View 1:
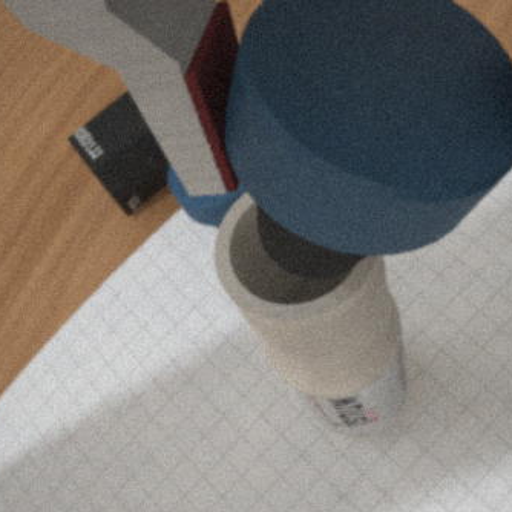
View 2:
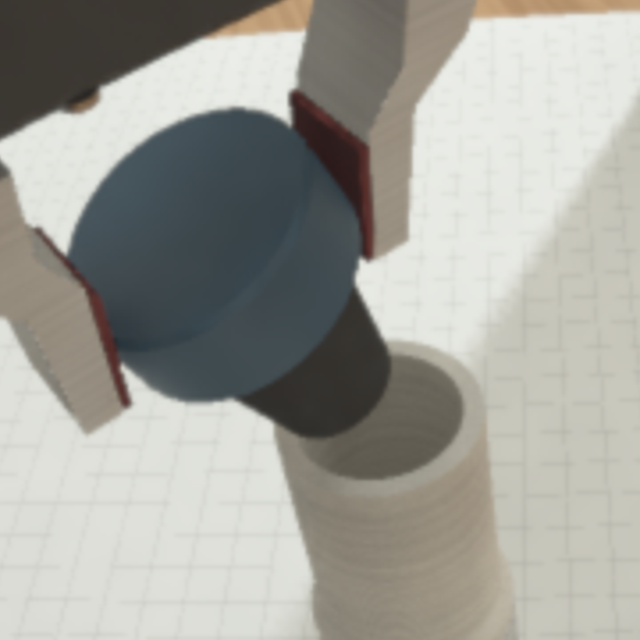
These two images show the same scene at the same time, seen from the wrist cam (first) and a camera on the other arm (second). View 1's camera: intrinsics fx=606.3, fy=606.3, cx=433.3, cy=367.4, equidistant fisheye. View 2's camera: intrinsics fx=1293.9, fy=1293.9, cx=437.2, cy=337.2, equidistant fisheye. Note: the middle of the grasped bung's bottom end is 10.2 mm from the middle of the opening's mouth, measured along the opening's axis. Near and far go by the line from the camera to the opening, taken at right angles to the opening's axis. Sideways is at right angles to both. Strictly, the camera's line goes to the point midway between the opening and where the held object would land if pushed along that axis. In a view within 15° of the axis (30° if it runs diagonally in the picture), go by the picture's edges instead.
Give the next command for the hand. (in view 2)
Tilt the grasped bung's back end 19° to the right and 11° further from the camera, pivoting on its bottom. Move the grasped bung 6 mm to the right. Then push it straight in.
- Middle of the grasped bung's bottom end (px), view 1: x=313, y=227
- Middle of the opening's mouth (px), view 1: x=295, y=240
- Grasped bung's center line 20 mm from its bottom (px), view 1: x=342, y=169
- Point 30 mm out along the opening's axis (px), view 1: x=260, y=152
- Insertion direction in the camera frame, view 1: [-0.02, 0.28, 0.96]
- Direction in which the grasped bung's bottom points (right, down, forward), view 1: [-0.39, 0.25, 0.89]
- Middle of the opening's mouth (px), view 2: x=378, y=414
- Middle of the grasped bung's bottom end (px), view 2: x=330, y=378
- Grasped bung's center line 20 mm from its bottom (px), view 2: x=268, y=314
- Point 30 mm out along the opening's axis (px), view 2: x=352, y=272
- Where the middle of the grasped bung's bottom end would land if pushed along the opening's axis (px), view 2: x=339, y=423
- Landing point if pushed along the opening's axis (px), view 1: x=322, y=252

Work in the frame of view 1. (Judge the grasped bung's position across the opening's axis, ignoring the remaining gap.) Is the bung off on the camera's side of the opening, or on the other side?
the camera's side
